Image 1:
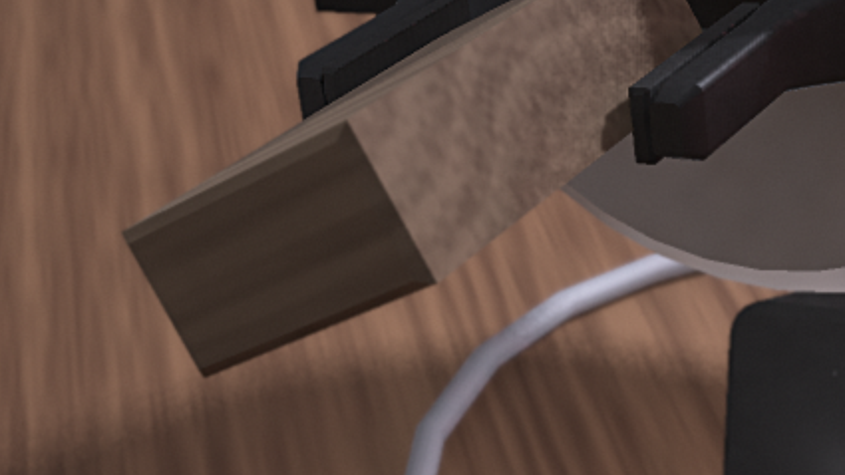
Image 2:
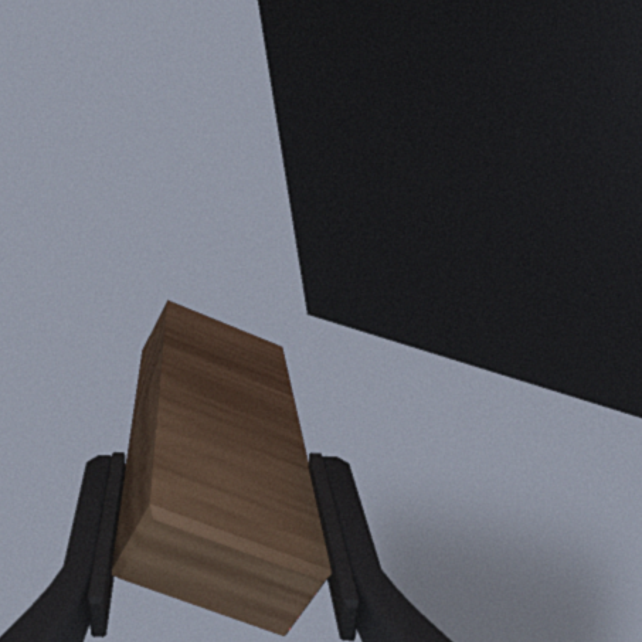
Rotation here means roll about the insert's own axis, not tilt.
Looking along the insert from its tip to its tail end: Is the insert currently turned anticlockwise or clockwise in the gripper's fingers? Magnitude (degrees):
Anticlockwise, 25°
